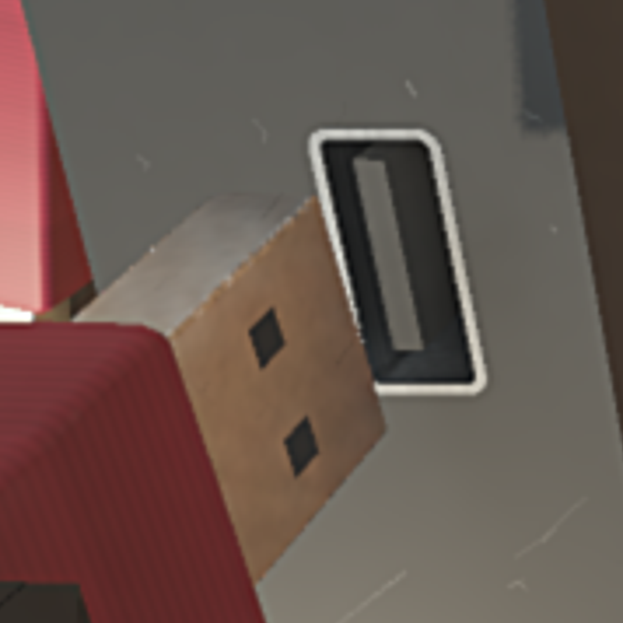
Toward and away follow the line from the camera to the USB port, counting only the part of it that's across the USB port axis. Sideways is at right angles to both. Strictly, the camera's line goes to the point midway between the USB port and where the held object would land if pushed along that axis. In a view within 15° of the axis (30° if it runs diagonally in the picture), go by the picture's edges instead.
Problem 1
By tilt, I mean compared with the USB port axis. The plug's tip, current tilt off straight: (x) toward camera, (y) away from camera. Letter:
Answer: x
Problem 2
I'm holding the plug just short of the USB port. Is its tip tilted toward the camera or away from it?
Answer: Toward the camera.
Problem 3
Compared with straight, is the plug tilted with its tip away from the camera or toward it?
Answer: It's tilted with its tip toward the camera.
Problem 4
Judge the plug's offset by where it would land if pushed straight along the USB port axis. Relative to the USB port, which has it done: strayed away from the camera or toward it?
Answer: toward
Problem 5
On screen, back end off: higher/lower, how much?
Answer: Lower, 3°
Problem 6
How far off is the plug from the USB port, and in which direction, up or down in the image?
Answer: 1 mm up
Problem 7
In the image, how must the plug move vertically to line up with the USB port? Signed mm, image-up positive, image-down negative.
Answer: -1 mm
